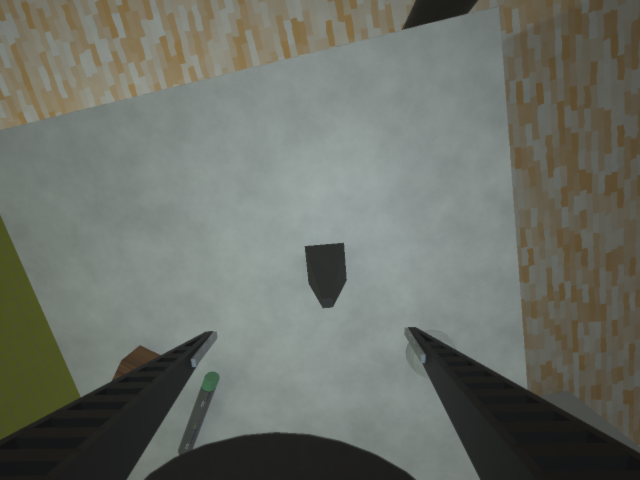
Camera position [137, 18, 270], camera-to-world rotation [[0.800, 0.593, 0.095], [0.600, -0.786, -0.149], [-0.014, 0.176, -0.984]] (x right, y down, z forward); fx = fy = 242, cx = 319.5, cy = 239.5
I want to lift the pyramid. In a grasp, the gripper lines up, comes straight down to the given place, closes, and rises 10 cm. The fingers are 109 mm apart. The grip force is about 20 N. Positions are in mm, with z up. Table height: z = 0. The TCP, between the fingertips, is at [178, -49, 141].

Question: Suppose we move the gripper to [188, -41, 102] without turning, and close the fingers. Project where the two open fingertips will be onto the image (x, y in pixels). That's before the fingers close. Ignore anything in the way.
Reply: [257, 304] and [404, 301]

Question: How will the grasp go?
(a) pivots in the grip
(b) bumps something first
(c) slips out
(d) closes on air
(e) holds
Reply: e

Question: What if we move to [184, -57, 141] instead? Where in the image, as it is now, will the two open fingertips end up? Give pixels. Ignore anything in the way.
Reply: [219, 349] and [403, 346]

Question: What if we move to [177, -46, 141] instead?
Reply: [219, 330] and [406, 326]
